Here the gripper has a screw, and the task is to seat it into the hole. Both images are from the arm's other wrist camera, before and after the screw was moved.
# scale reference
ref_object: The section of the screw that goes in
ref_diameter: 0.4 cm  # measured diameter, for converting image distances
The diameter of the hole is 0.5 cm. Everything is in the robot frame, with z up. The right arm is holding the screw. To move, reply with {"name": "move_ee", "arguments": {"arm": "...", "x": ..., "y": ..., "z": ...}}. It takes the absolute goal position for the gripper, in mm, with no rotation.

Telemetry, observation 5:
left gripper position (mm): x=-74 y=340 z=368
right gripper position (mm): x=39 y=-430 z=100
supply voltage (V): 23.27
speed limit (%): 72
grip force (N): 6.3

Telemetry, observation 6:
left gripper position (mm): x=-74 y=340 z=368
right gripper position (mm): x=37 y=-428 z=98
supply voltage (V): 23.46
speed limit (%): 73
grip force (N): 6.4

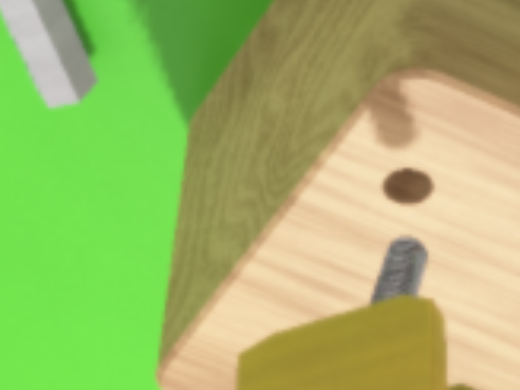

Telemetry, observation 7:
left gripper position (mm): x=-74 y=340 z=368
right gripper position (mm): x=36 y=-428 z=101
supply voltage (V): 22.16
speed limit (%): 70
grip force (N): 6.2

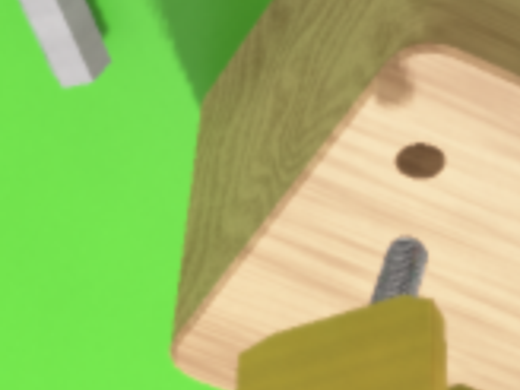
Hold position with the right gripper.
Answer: {"name": "move_ee", "arguments": {"arm": "right", "x": 36, "y": -428, "z": 101}}
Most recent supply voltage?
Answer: 22.16 V
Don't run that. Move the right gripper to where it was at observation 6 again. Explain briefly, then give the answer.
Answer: Now at x=36 y=-428 z=101
Move by x=1 y=0 z=-3
x: 36 + 1 = 37
y: -428 + 0 = -428
z: 101 - 3 = 98
So: {"name": "move_ee", "arguments": {"arm": "right", "x": 37, "y": -428, "z": 98}}
